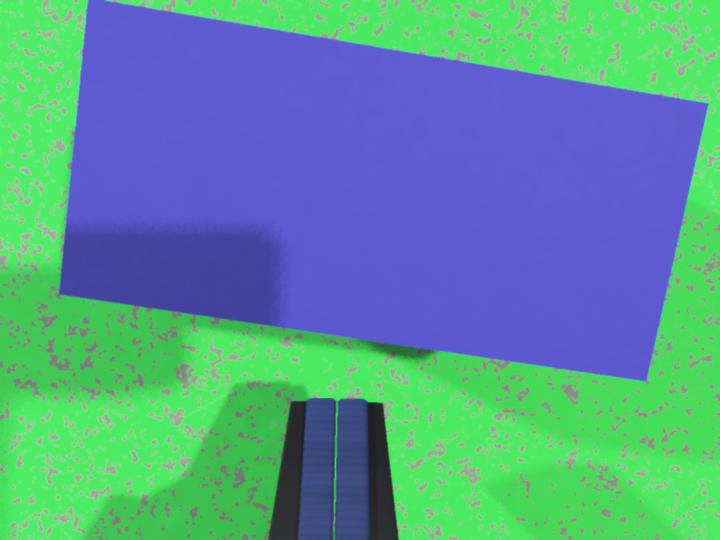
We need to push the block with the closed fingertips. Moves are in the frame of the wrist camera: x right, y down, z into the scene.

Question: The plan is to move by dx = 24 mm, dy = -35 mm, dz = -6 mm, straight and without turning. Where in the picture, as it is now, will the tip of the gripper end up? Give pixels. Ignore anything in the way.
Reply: [464, 239]

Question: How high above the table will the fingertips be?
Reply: 36 mm

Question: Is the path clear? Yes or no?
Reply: No

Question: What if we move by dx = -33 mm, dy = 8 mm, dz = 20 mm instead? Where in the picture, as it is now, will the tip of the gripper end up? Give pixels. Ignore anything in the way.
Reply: [192, 438]
